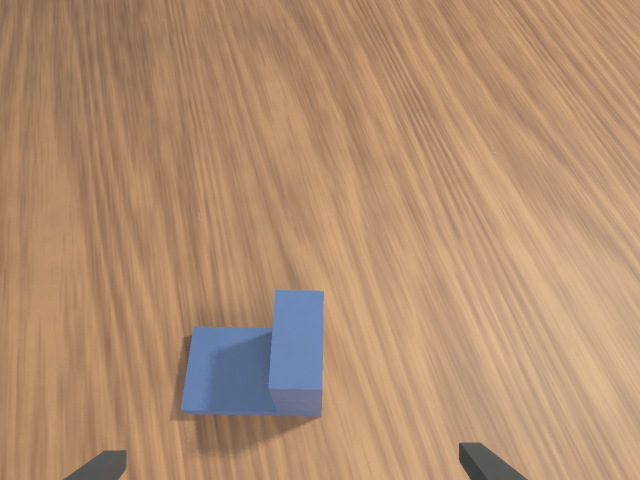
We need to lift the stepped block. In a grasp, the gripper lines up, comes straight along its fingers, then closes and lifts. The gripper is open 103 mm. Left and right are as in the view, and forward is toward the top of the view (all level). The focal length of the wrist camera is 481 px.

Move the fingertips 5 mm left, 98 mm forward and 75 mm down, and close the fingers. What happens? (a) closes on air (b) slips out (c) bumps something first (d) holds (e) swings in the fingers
a
